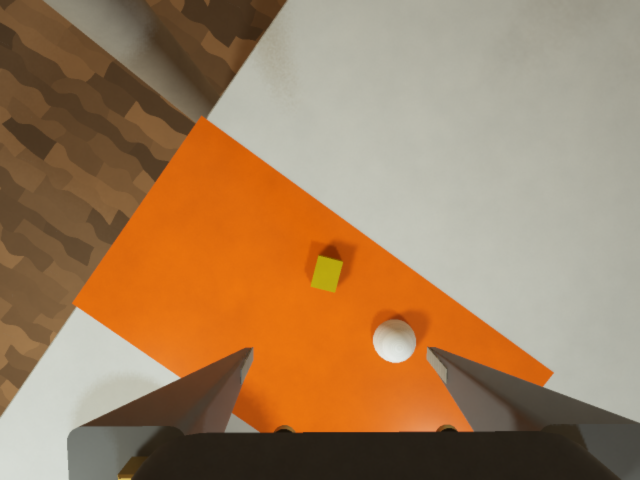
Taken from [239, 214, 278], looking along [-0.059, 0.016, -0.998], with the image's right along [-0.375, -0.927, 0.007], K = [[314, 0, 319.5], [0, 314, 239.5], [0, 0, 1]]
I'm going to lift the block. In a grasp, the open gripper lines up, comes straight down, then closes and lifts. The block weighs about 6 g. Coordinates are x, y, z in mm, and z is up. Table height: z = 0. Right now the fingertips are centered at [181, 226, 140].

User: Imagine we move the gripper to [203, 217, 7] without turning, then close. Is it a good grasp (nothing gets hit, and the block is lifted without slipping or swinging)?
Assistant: Yes
